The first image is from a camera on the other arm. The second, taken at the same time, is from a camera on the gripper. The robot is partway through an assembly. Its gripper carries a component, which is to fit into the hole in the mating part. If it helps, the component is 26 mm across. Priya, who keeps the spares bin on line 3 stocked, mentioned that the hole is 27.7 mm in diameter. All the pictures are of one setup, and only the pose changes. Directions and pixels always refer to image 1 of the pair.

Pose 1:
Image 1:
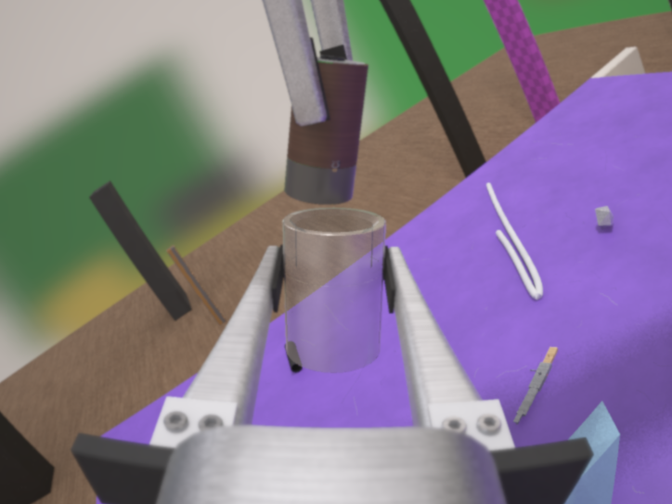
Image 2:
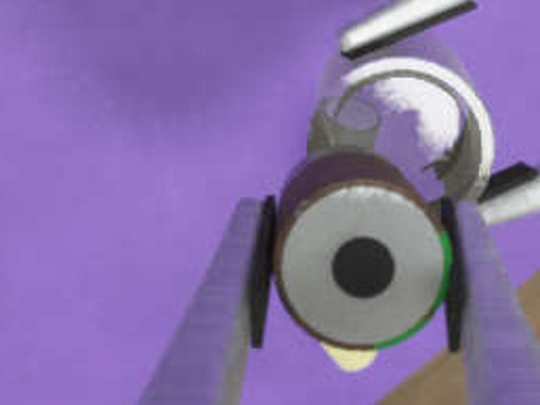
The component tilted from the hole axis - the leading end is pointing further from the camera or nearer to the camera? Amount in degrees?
6.6 degrees further
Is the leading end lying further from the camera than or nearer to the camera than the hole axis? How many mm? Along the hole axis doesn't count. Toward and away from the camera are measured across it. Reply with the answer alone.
14.0 mm further
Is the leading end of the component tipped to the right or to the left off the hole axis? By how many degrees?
5.6 degrees left
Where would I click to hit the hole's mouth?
[334, 219]
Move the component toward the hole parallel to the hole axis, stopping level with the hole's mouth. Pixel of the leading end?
[318, 209]

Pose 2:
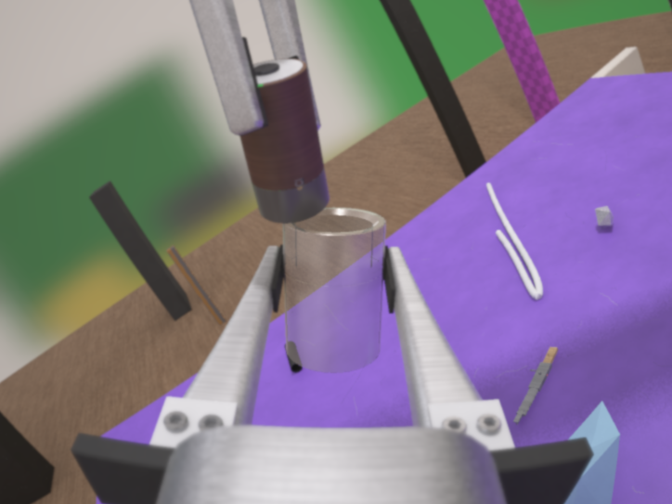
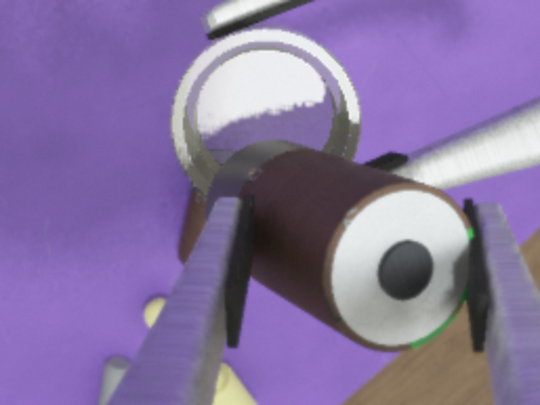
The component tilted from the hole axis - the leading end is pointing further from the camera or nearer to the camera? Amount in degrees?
20.0 degrees further
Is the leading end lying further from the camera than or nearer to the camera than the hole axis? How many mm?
5.6 mm further
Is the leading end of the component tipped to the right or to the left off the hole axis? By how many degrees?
9.3 degrees right
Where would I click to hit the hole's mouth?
[334, 219]
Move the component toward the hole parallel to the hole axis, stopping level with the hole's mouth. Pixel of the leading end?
[294, 215]

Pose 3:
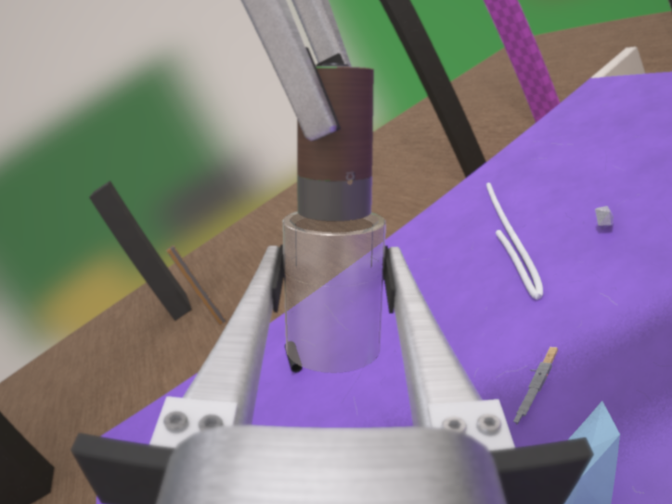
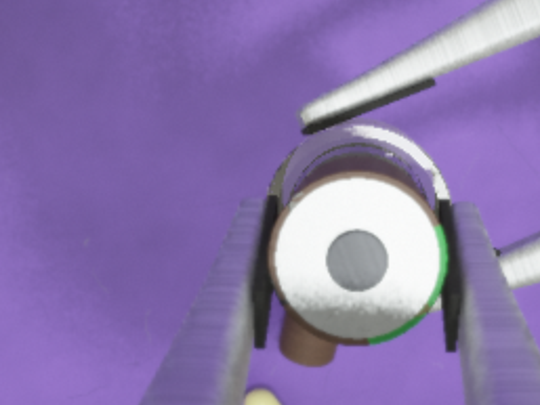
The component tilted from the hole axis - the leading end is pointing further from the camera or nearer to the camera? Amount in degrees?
0.0 degrees
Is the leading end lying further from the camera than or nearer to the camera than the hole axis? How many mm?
0.0 mm
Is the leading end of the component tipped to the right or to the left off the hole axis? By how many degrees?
0.0 degrees
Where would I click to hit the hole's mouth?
[334, 219]
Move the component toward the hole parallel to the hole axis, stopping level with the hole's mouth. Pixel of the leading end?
[334, 219]

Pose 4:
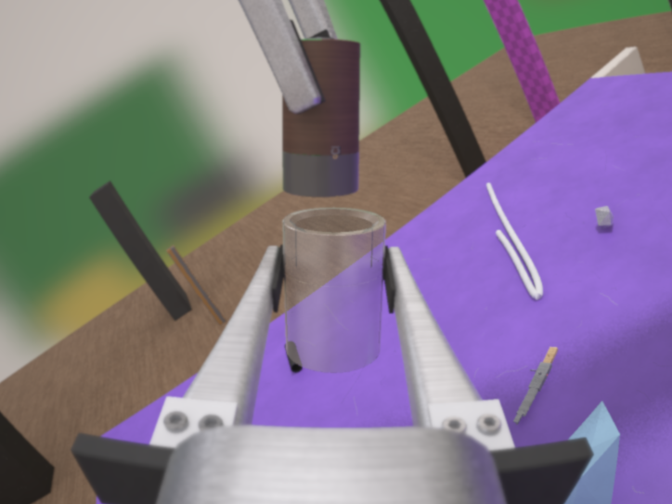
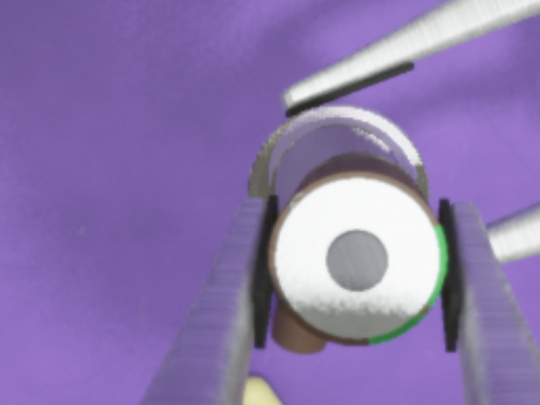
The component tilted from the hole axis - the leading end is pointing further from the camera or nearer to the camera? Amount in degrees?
0.0 degrees
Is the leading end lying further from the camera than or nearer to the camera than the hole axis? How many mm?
2.3 mm nearer
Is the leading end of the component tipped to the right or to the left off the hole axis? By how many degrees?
0.0 degrees
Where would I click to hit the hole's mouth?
[334, 219]
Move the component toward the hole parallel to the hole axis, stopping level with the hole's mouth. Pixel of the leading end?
[320, 221]
